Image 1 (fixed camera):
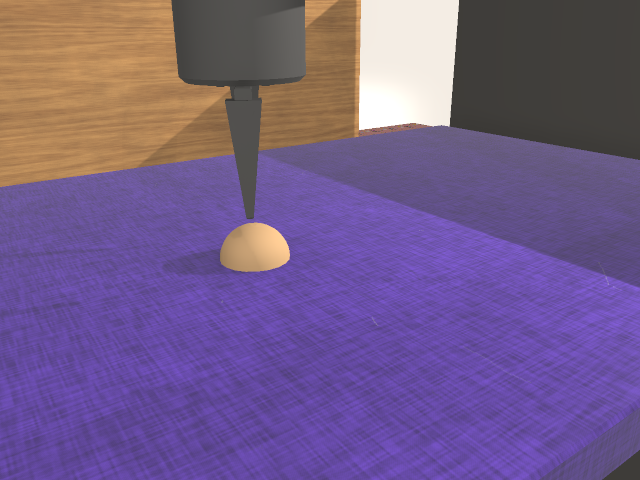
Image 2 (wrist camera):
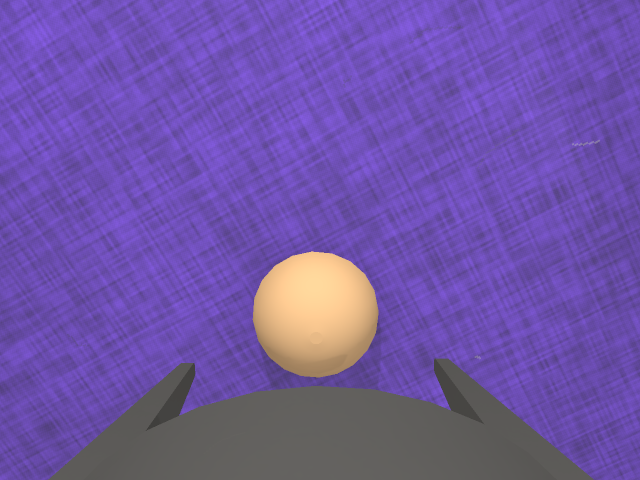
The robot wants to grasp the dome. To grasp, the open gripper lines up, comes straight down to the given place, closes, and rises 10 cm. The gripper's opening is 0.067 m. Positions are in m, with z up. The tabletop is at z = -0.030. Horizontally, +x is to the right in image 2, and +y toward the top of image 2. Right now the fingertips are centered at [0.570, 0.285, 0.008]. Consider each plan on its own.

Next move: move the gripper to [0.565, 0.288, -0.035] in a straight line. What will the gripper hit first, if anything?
The table

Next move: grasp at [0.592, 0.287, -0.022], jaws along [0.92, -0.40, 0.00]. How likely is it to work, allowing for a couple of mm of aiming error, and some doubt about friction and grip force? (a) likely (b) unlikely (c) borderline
b

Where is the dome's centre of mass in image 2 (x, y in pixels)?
[315, 321]
